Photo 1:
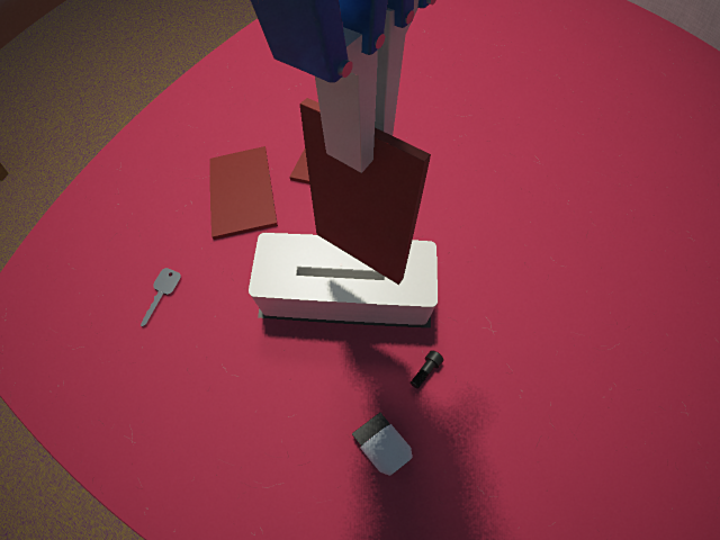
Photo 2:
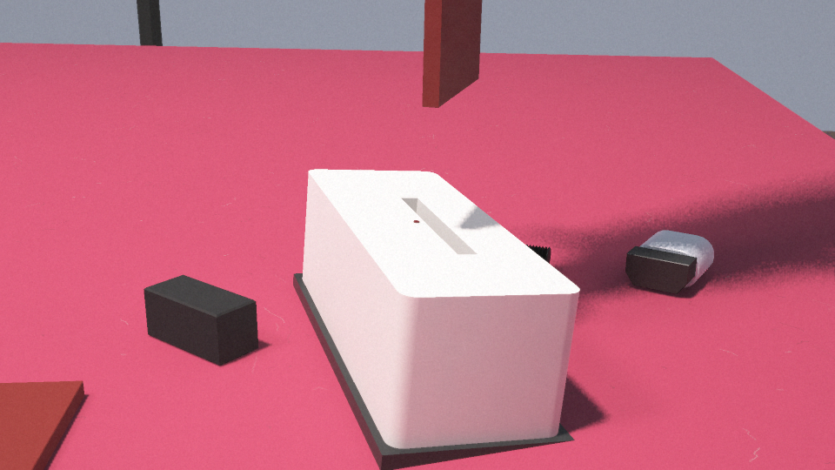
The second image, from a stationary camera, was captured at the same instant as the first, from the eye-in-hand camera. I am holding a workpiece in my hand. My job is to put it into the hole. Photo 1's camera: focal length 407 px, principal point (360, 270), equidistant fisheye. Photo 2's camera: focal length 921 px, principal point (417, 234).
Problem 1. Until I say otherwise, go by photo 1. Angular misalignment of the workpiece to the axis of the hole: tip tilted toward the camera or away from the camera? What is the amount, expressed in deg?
Toward, 4.0°
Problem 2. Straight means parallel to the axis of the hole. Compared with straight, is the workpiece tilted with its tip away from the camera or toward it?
It's tilted with its tip toward the camera.
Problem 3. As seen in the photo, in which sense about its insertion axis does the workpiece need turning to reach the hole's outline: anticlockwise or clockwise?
anticlockwise
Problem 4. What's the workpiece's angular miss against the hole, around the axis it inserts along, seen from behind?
31.6 degrees clockwise
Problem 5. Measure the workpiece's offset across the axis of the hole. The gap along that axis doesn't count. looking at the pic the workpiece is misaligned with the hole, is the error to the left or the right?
to the right
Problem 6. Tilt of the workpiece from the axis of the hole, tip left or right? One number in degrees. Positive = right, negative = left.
-0.6
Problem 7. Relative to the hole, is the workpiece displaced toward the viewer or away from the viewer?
Toward the viewer
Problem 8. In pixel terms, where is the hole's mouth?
(340, 273)
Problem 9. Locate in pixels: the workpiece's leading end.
(358, 256)
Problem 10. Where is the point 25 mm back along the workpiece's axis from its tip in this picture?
(359, 232)
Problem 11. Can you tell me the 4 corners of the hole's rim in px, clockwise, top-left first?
(297, 266), (384, 271), (384, 280), (296, 275)
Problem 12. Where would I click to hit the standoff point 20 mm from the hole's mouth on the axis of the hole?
(339, 260)
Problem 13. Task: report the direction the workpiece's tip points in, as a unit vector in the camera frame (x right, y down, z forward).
[-0.01, 0.48, 0.88]
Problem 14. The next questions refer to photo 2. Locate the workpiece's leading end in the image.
(453, 91)
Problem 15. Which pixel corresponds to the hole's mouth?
(436, 222)
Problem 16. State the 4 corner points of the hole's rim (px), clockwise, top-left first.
(400, 196), (417, 196), (479, 253), (458, 253)
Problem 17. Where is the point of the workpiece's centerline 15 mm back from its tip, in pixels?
(454, 43)
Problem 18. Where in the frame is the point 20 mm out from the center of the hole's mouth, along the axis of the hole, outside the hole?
(442, 159)
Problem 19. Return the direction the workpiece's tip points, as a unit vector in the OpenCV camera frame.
[-0.02, 0.95, 0.31]
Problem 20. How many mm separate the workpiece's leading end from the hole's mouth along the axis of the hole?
39 mm
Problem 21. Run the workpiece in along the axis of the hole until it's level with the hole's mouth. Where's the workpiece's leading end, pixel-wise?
(440, 210)
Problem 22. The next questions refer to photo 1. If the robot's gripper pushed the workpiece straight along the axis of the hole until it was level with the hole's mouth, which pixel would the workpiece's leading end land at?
(358, 282)
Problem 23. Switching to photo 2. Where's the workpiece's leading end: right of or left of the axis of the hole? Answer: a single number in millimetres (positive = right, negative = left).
1
